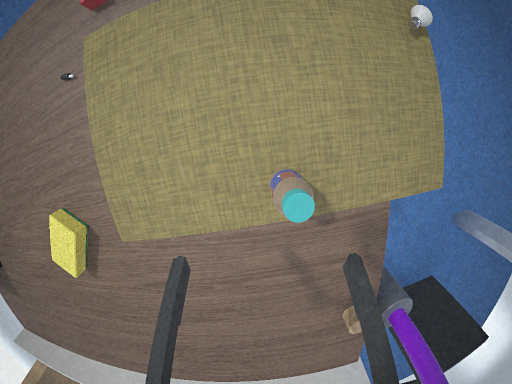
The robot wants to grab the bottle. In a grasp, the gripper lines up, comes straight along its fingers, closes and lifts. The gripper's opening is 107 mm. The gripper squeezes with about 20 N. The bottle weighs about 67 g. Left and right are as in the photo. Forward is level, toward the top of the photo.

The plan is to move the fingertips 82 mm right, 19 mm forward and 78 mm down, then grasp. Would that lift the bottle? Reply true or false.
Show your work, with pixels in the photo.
Open fingertips: [293, 199] and [387, 198]
Their height above the table: 67 mm
Way in: a finger hits the bottle at [296, 222].
Answer: false

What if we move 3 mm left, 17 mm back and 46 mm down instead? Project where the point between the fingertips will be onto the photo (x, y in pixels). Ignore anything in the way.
[261, 249]

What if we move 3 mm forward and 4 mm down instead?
[268, 258]
